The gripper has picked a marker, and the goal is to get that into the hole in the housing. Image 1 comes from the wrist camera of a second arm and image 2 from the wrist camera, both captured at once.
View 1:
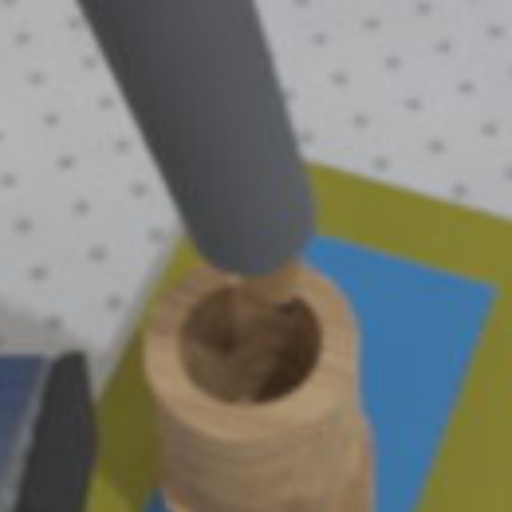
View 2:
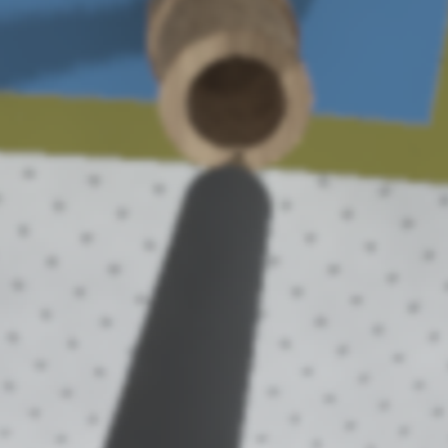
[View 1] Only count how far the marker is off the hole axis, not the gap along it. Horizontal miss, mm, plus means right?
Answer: 5.3 mm
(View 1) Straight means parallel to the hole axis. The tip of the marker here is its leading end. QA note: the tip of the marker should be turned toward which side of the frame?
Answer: Left
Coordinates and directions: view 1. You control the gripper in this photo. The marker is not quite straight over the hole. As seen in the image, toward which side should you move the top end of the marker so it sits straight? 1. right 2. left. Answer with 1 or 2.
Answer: 1
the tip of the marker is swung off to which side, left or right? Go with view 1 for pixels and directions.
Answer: right
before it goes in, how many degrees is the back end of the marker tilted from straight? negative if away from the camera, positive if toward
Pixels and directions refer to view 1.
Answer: +6°
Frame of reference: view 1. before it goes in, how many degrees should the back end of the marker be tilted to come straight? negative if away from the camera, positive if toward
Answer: -6°
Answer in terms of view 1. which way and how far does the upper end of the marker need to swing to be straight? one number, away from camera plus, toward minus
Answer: +6°
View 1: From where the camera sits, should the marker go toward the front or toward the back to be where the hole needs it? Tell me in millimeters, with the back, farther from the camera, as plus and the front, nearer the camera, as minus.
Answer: +2.4 mm
